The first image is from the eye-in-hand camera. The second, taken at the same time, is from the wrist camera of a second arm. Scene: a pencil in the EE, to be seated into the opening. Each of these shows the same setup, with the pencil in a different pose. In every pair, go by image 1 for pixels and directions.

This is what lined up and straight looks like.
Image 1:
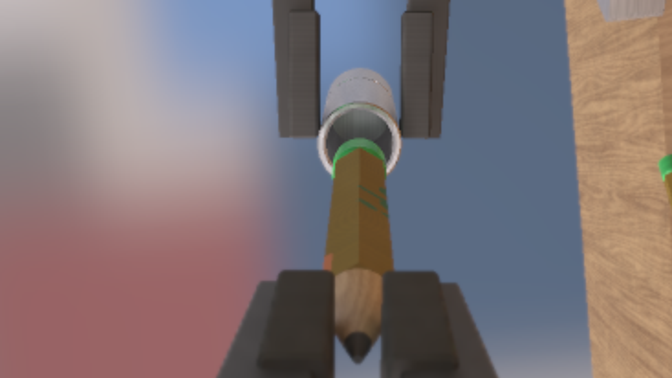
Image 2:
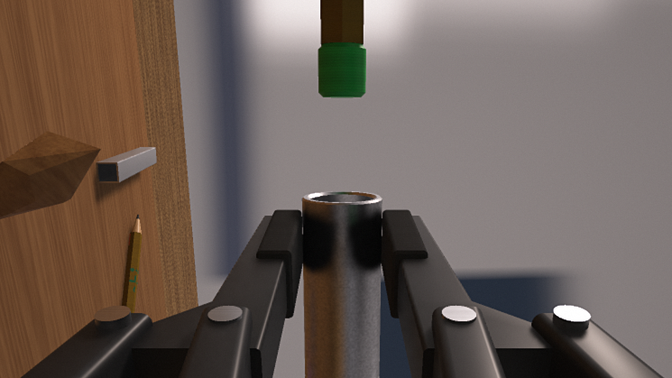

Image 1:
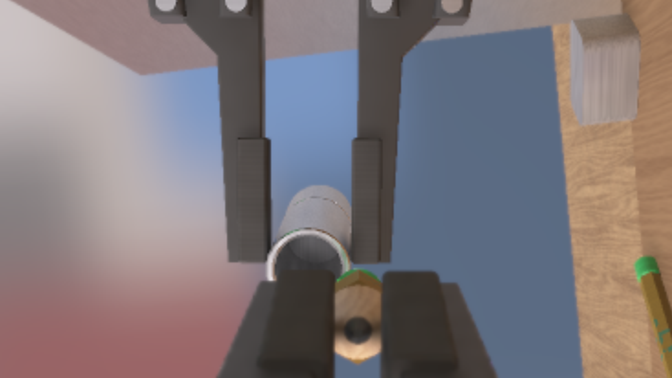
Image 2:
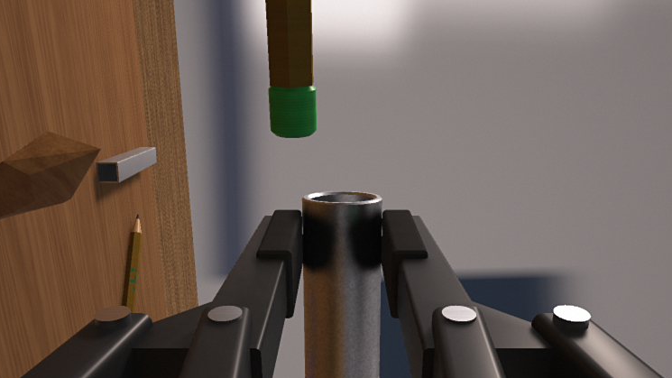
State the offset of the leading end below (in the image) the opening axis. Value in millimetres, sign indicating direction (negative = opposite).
2.0
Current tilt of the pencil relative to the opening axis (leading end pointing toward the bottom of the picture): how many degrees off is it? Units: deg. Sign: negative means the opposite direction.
11.3

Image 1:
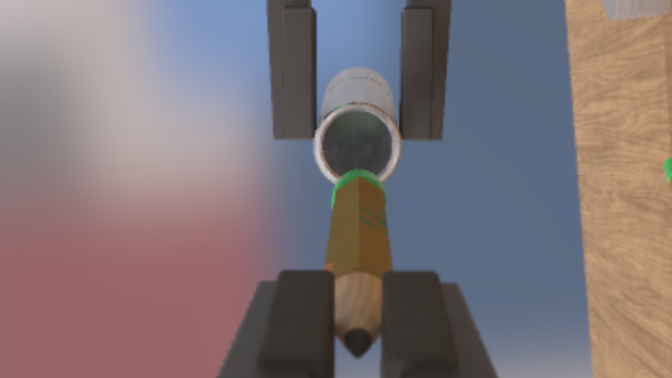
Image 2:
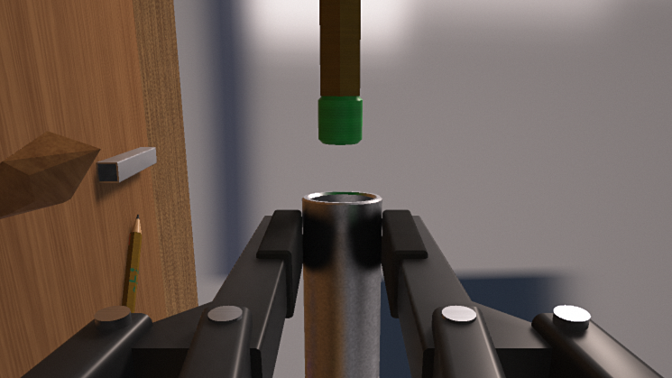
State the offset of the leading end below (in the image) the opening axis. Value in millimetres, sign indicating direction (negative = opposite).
7.8
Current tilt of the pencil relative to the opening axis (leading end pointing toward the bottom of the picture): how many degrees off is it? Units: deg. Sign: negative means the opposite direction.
3.6

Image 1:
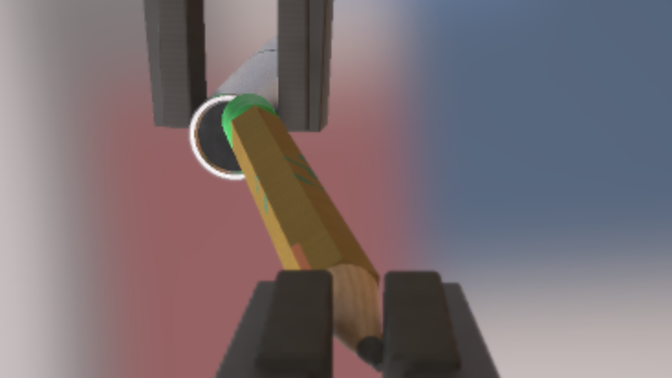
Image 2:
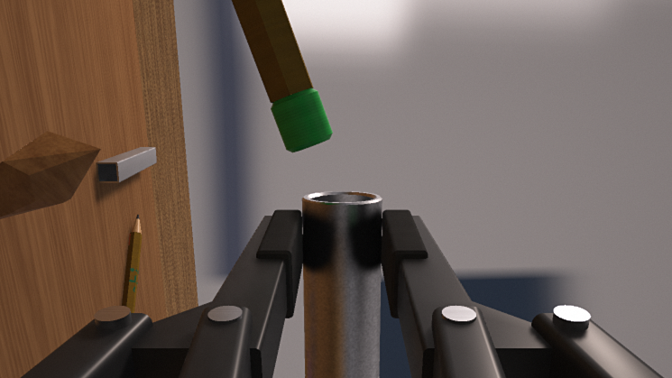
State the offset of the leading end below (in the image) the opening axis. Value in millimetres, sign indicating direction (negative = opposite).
-7.5

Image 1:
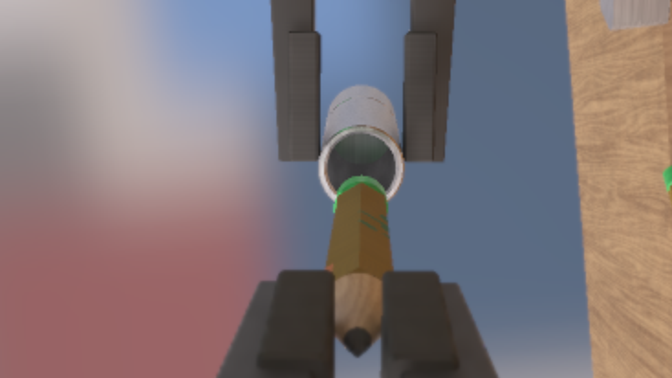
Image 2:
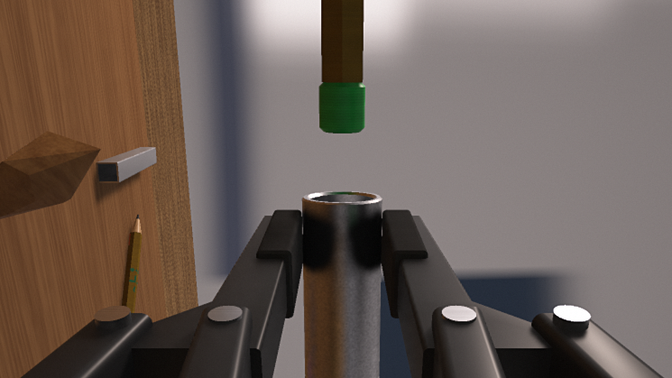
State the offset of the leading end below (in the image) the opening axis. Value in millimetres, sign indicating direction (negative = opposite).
3.8
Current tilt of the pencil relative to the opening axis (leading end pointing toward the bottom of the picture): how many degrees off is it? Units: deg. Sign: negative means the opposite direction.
4.5

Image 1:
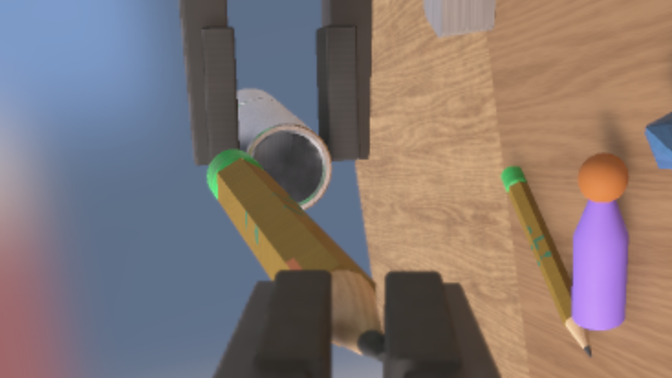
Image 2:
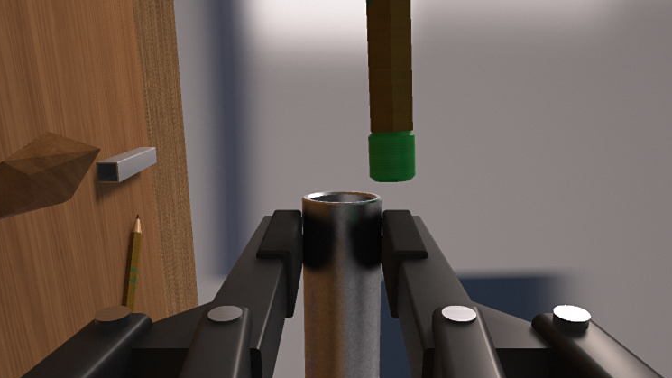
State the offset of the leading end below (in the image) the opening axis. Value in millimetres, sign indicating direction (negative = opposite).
0.0
